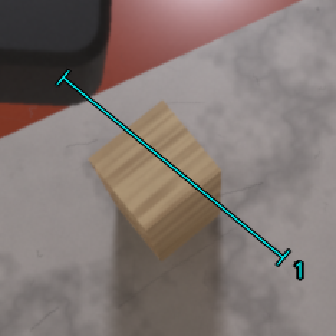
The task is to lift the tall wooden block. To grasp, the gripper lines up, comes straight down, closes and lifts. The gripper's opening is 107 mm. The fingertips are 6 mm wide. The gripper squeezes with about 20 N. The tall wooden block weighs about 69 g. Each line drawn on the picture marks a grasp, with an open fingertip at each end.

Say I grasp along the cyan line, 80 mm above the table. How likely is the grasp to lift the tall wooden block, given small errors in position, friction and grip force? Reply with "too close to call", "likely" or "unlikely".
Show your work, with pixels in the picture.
Open fingertips: [63, 77] and [283, 257]
Way in: clear.
The fingers overlap it by 25 mm from their tips.
Width at the pads: 33 mm
Once gripped, the pads press on it about 10° from head-on.
Weight: about 69 g
Center of mass: [162, 189], 6 mm horizontally from the middle of where it's gripped
The pads can hold that.
Answer: likely
